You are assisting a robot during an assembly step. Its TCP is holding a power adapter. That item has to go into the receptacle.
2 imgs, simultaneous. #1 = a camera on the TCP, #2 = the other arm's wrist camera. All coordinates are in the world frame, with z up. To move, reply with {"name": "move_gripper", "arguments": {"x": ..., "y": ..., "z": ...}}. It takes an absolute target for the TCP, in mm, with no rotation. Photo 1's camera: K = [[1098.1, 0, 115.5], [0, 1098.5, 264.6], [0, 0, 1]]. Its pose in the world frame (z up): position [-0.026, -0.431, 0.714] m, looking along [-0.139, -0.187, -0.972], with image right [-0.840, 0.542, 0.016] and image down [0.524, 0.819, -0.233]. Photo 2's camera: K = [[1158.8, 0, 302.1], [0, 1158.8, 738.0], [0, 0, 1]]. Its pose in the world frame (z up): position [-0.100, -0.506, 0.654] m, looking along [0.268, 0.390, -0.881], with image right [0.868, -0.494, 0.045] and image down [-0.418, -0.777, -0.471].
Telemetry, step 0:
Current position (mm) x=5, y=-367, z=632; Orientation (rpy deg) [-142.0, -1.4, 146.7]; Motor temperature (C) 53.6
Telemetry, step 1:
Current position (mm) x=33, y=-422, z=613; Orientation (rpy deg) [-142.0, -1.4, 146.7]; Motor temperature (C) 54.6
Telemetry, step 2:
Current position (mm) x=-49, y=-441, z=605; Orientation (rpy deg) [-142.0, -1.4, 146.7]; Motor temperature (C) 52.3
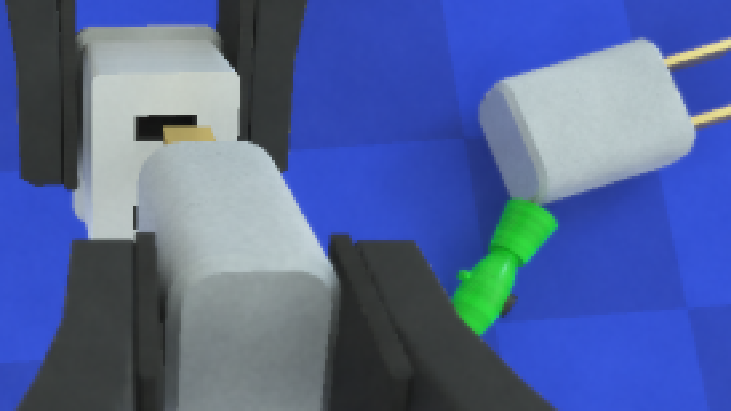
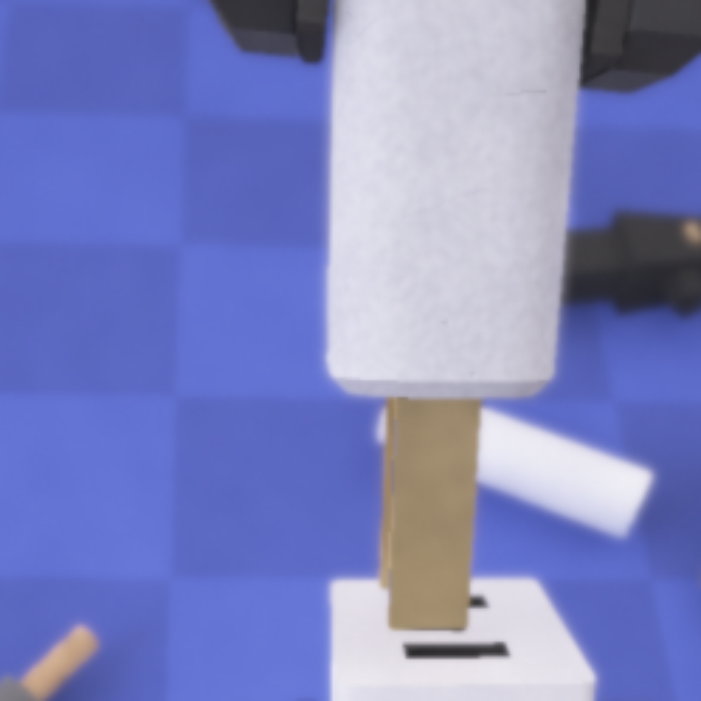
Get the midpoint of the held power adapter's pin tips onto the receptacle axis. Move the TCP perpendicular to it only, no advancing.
{"name": "move_gripper", "arguments": {"x": -47, "y": -442, "z": 605}}

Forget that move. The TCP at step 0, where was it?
x=5, y=-367, z=632
